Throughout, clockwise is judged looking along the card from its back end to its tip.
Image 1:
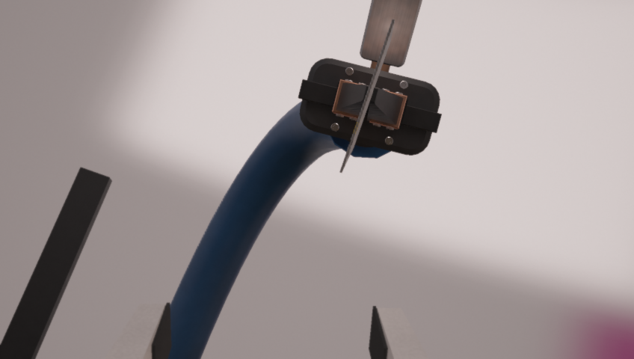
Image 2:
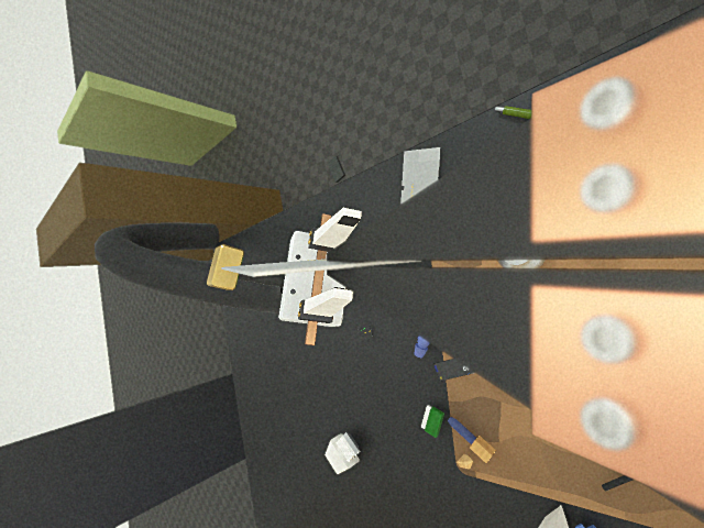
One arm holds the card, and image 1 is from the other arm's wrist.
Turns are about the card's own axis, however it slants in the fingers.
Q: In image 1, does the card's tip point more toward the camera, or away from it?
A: toward
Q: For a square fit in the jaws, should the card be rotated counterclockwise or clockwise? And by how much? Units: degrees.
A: 4.6 degrees clockwise
